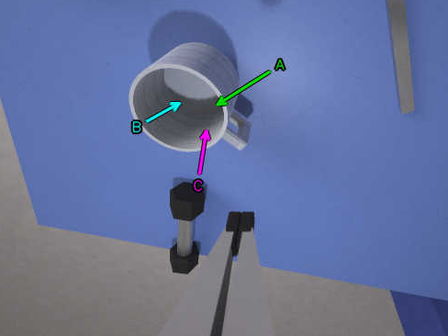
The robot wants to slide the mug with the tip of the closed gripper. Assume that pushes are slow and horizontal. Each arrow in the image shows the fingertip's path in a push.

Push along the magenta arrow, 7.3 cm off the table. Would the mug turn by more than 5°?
Yes

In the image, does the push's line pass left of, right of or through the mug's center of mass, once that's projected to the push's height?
Right of it
